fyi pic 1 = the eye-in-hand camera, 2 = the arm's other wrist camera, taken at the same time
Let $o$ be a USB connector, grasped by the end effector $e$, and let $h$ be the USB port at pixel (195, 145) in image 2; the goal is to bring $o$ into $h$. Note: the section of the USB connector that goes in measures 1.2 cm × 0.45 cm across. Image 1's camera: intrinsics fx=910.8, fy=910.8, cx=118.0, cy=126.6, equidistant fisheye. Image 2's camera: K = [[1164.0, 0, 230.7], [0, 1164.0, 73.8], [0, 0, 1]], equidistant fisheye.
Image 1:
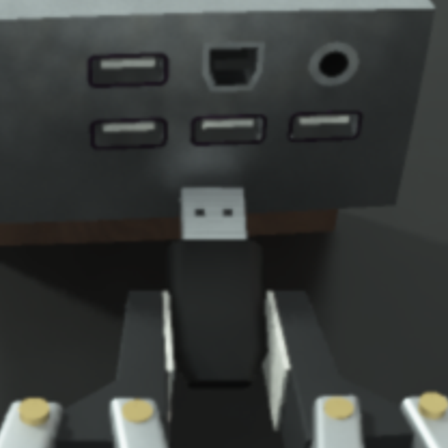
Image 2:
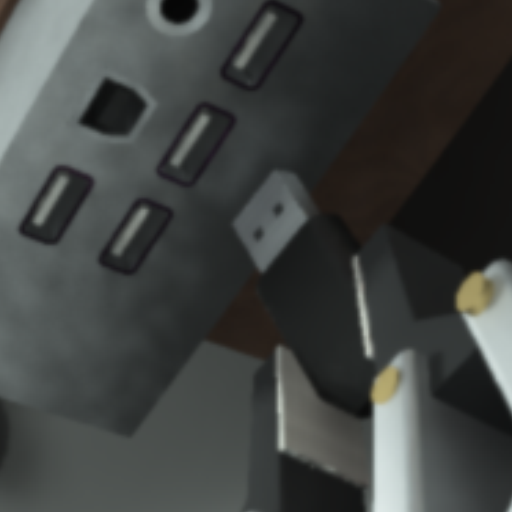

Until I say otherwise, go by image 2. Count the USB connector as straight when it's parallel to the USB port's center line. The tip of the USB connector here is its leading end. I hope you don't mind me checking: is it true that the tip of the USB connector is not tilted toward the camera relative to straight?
No
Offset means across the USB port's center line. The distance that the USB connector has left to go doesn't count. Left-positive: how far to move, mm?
7.2 mm
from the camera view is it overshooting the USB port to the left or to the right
to the right
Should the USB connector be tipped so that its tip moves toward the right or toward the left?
Its tip should move toward the right.
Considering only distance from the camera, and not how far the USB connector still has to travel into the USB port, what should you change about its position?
Move it closer to the camera
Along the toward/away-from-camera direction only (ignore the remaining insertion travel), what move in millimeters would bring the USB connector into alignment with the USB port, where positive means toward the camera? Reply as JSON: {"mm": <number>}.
{"mm": 11.9}
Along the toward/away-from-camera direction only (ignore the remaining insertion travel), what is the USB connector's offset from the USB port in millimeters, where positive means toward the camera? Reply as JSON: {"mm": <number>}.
{"mm": -11.9}
